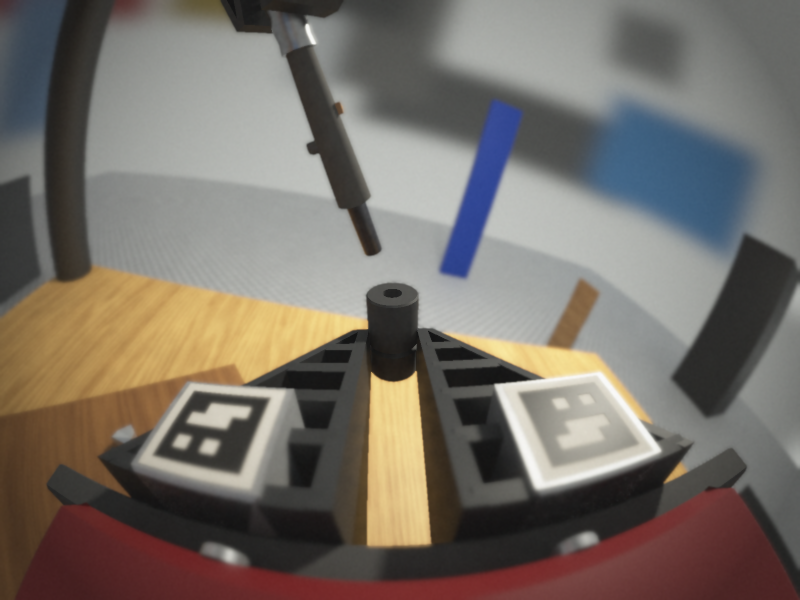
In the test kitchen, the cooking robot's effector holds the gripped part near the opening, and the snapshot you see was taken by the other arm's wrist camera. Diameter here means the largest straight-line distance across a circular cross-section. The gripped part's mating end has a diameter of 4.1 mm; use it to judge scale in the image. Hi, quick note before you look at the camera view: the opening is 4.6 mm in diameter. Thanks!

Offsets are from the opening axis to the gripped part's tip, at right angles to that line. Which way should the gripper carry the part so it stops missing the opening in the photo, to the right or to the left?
It should carry it to the right.
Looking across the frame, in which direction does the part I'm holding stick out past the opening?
To the left.
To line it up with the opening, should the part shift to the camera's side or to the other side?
the other side
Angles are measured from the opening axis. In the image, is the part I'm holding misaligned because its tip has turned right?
Yes
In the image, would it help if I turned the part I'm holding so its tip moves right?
No
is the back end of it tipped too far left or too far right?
left
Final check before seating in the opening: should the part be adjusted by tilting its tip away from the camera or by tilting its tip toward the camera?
It should be adjusted by tilting its tip 11.3° toward the camera.
